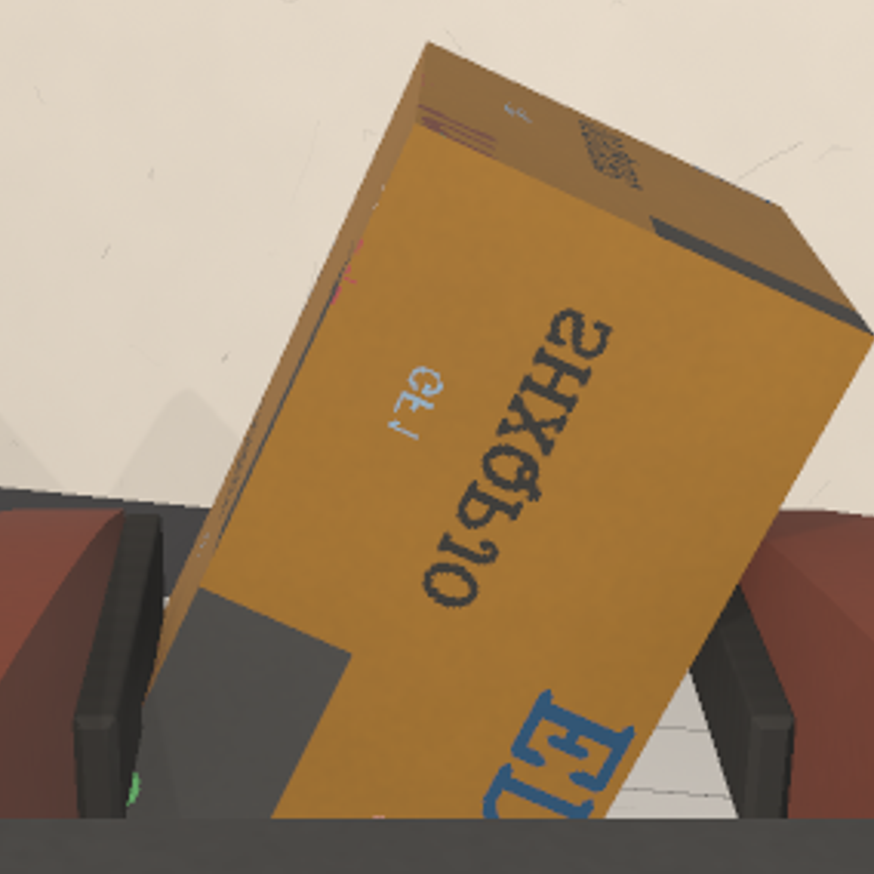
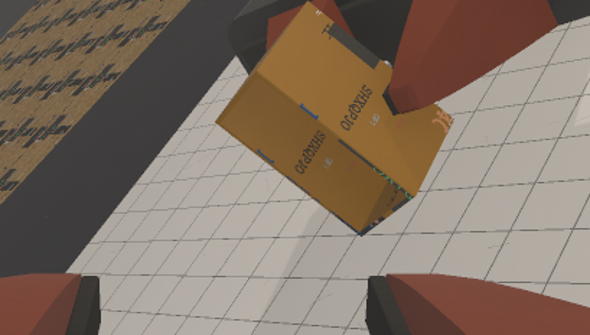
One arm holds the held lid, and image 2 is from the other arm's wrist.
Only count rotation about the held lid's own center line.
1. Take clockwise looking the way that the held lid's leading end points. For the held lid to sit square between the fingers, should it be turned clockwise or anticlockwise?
Anticlockwise
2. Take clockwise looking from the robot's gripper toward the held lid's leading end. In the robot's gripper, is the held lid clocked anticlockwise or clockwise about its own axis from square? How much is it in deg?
24 deg clockwise
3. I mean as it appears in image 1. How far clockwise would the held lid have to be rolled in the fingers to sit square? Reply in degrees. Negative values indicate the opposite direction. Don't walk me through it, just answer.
-24
